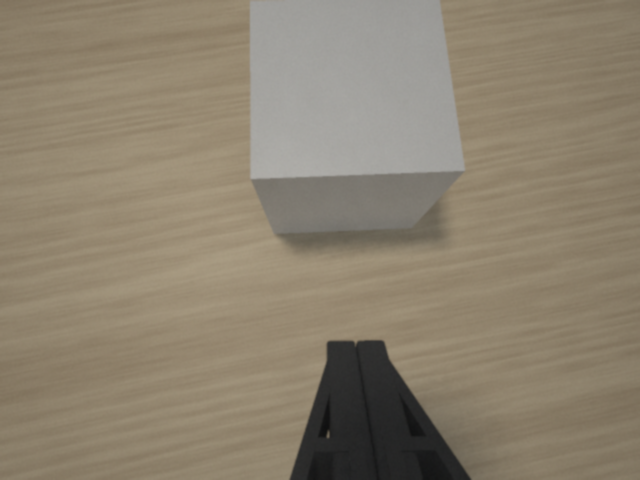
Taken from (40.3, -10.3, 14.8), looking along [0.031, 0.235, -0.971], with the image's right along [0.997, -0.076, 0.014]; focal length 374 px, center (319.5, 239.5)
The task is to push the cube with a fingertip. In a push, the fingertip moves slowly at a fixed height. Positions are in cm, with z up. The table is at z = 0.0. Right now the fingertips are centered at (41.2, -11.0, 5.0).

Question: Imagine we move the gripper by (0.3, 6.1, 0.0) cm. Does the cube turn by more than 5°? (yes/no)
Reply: no
